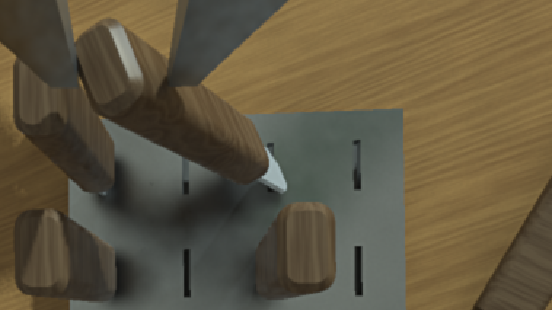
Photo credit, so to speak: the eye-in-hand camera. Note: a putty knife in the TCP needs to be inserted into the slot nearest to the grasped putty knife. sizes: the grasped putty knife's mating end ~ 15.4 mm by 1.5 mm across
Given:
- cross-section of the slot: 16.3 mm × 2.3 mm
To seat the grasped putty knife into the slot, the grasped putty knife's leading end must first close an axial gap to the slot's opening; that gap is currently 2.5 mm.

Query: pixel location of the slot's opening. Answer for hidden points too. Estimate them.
(270, 167)
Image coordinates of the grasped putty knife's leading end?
(281, 175)
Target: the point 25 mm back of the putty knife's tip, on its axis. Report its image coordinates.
(256, 160)
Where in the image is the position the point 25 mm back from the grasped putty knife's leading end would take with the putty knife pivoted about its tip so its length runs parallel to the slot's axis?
(289, 159)
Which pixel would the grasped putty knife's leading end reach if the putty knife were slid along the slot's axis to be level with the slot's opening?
(280, 176)
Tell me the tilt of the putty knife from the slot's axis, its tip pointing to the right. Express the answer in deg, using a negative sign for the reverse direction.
22
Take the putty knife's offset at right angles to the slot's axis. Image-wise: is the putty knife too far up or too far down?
Too far down
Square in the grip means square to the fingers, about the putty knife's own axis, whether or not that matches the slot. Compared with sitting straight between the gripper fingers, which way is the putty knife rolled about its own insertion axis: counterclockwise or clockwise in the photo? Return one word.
counterclockwise
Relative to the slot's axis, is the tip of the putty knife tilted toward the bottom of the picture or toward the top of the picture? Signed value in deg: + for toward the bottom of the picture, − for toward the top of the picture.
1
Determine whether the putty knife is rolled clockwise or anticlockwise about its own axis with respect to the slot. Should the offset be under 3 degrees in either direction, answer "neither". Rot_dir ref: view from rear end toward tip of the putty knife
Anticlockwise
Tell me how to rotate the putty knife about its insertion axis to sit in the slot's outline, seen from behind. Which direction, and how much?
Clockwise, 23 degrees
